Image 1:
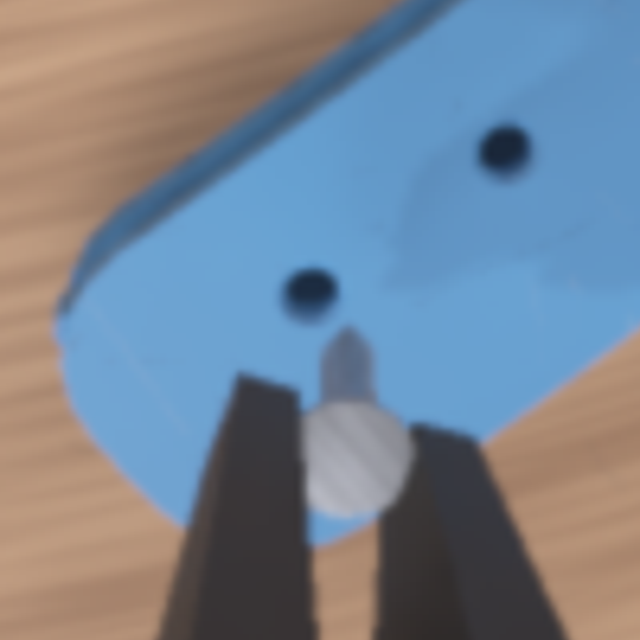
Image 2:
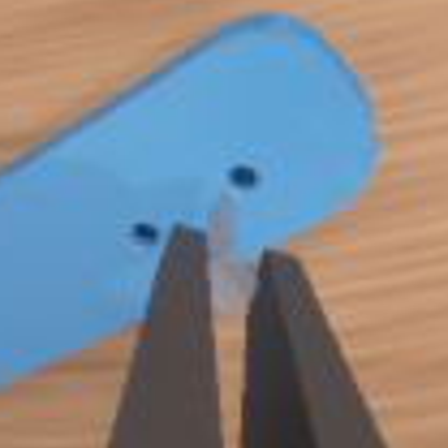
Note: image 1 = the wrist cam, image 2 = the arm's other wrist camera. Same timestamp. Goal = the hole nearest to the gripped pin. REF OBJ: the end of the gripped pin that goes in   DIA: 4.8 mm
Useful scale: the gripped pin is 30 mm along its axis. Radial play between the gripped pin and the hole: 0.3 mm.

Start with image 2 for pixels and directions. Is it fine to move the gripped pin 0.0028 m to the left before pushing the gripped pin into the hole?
No. That move goes the wrong way. Swing the gripped pin's back end 7° to the left, pivoting on its tip. Shift the gripped pin 0.0028 m to the right. Then push it straight in.

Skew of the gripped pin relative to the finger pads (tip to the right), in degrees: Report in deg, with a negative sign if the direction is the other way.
-1

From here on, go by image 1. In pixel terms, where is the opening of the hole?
(312, 294)

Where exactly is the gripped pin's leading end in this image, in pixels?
(348, 327)

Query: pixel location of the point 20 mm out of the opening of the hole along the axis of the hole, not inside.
(335, 381)

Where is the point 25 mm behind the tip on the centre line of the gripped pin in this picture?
(348, 437)

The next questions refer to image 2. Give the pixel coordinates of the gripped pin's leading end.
(223, 191)

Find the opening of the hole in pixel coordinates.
(242, 180)

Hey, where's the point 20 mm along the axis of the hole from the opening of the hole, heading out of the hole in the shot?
(229, 233)

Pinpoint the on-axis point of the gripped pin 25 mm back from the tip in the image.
(222, 268)

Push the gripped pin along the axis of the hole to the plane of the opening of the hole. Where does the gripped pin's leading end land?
(227, 175)

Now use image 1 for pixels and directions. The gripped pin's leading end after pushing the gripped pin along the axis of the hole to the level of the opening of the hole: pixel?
(340, 302)
